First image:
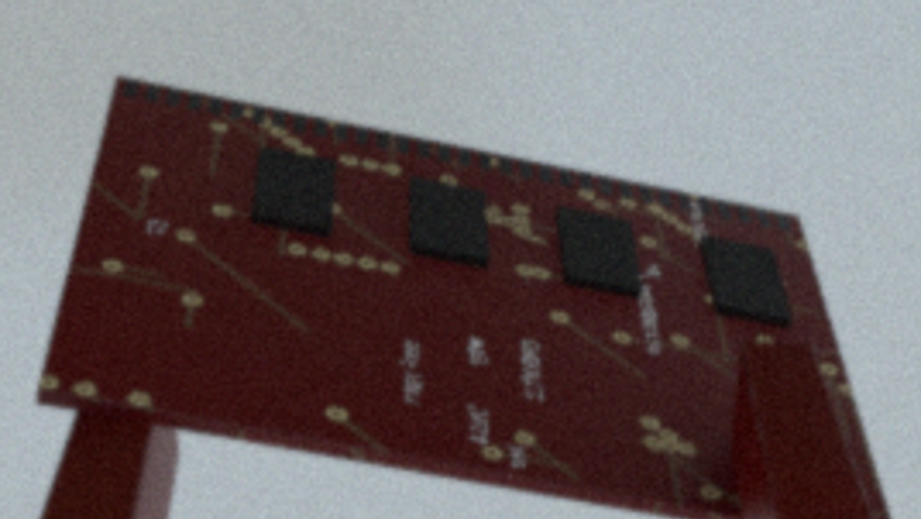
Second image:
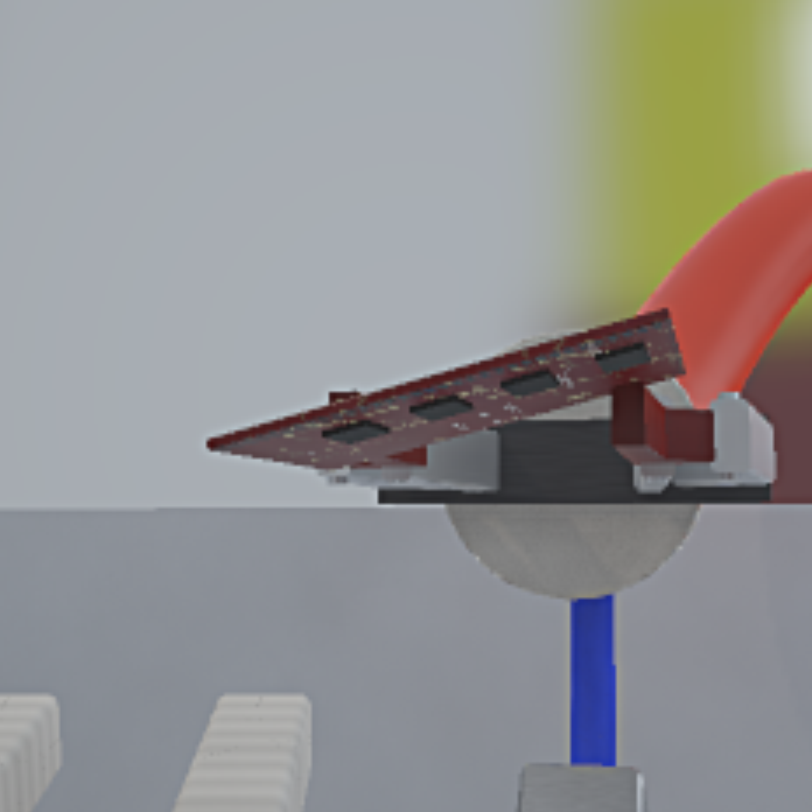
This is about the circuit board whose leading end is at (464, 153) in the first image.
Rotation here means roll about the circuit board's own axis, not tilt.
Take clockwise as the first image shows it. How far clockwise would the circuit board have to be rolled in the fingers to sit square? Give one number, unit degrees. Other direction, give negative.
-14
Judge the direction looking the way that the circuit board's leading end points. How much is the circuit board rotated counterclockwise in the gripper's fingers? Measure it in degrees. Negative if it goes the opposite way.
-14
